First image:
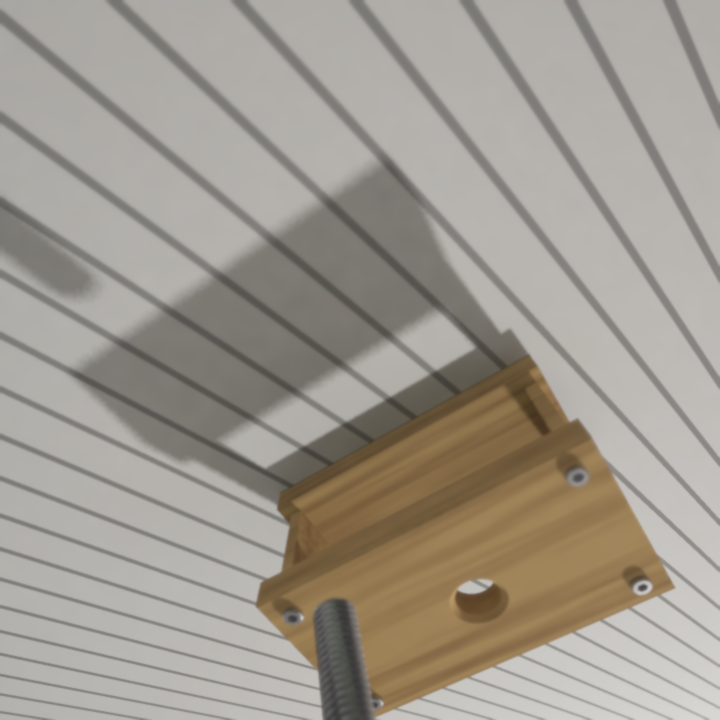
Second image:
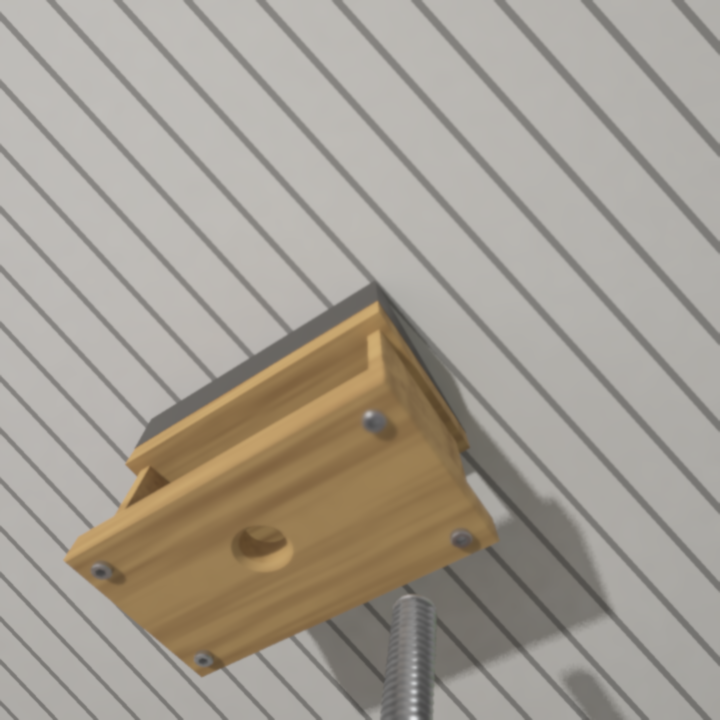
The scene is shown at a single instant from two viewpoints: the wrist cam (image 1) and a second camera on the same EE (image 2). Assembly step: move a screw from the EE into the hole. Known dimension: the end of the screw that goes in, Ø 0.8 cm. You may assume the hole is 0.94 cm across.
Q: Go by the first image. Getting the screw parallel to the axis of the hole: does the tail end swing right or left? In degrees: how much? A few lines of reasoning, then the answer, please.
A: Leading end at [334, 612]
10 mm back along its center line: [341, 662]
If it were straight, that would be at [331, 662]
The difference has a component of 9.3 px right
At about 6.09 px/mm, that's 9.3 / 6.09 = 1.5 mm
Its tail end leans asin(1.5 / 10) = 9° that way, so its leading end points left
=> left, 9°

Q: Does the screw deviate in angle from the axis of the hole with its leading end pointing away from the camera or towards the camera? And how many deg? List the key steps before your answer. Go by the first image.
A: Leading end at [334, 612]
10 mm back along its center line: [341, 662]
If it were straight, that would be at [331, 662]
The difference has a component of 1.1 px away from the camera
At about 4.38 px/mm, that's 1.1 / 4.38 = 0.3 mm
Its tail end leans asin(0.3 / 10) = 2° that way, so its leading end points towards the camera
=> towards, 2°

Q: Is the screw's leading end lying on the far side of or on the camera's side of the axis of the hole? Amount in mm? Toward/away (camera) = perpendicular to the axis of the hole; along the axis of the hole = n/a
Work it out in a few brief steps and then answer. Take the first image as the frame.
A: The first image: leading end at [334, 612], hole at [479, 601]
The second image: leading end at [415, 609], hole at [262, 549]
Let g be the gap along the axis, d the offset away from the first image's camera, and s the offset to the right in the first image
s ≈ -27.4 mm
In the first image it looks -2.9 mm out along the axis: 0.74 g + 0.67 d + 0.1 s = -2.9
In the second image it looks 5.4 mm out along the axis: 0.71 g - 0.66 d + 0.24 s = 5.4
Solving: g = 8.2 mm, d = -9.3 mm
=> camera's side, 9.3 mm
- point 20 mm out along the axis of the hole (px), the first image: [503, 698]
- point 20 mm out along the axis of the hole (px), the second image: [241, 645]
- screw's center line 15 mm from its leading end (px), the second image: [408, 689]
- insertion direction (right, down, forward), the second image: [0.00, -0.43, 0.90]
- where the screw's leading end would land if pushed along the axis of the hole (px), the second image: [411, 573]
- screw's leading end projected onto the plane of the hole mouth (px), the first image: [336, 578]

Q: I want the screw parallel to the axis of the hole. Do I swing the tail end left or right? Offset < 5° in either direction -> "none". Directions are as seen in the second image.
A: right

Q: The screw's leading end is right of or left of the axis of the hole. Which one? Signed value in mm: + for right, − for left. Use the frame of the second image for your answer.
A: 28.6
